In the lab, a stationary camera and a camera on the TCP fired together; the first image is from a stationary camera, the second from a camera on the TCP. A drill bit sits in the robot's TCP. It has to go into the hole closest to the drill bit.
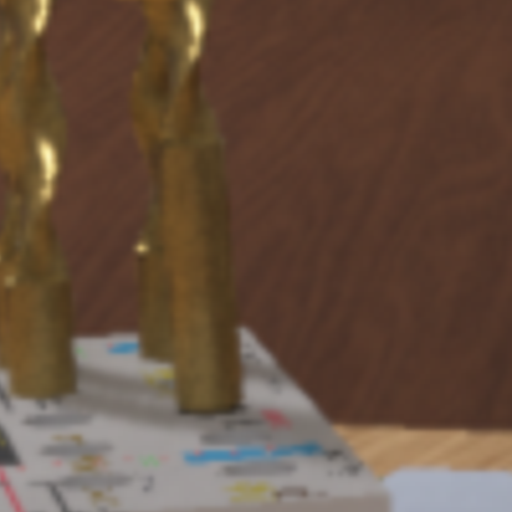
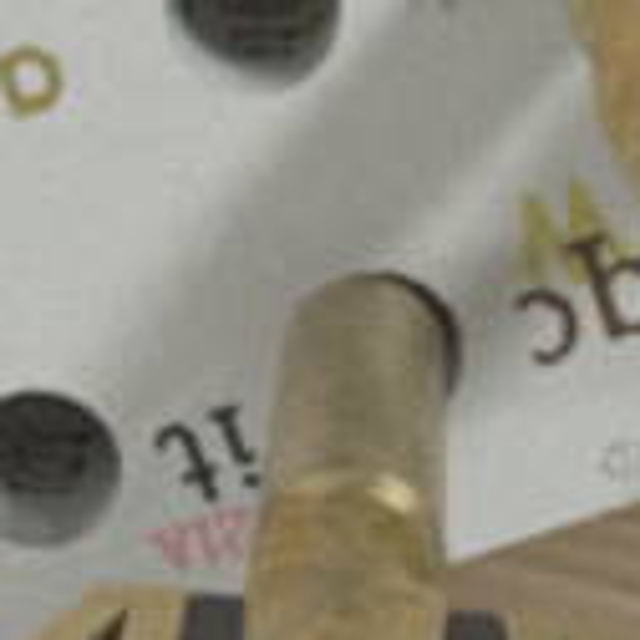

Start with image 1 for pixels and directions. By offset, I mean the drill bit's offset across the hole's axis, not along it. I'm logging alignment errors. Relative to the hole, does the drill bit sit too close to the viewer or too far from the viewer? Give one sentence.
It sits too close to the viewer.
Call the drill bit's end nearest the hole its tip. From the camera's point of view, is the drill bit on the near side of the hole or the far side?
The near side.
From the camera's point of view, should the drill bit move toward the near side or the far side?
Toward the far side.
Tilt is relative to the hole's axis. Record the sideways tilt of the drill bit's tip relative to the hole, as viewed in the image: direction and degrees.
Right, 2.5°
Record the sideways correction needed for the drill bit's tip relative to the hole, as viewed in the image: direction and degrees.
Left, 2.5°
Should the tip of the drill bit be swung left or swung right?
It should be swung left.
